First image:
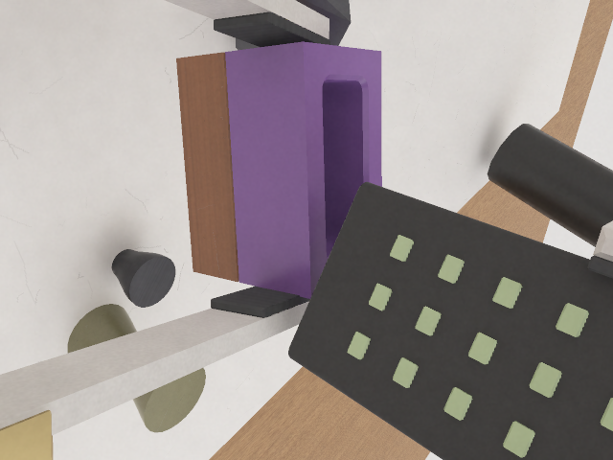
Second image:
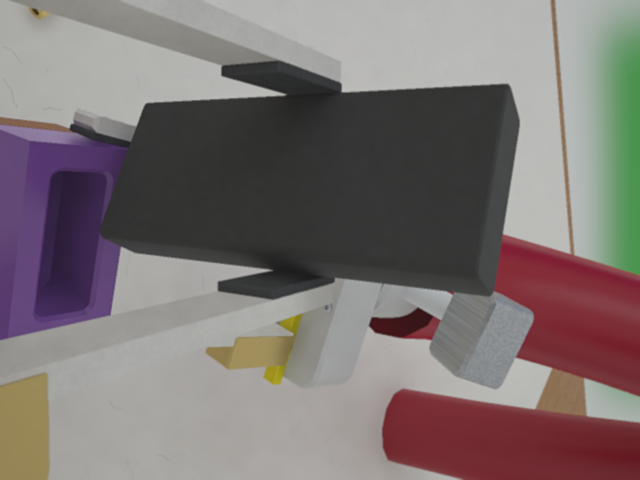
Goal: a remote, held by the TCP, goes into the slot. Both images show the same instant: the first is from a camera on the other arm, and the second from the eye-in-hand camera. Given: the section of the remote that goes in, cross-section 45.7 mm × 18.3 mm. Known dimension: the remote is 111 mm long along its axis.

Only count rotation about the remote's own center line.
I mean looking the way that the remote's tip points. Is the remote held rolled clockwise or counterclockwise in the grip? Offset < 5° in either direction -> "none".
clockwise
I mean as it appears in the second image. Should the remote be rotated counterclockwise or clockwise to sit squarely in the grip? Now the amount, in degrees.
counterclockwise, 24°
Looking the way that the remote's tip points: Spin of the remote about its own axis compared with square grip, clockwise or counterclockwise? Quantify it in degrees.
clockwise, 24°
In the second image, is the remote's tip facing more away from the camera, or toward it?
away
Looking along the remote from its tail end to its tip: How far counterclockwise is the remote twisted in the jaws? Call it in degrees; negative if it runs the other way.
-24
